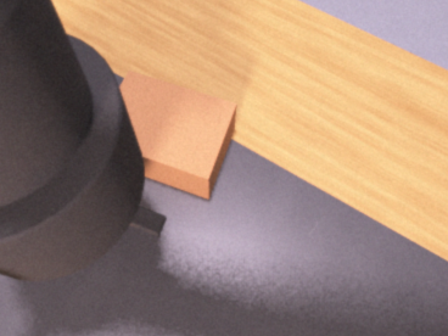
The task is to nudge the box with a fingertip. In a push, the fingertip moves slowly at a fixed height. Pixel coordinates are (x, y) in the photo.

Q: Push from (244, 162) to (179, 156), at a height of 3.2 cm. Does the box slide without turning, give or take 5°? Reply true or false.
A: false
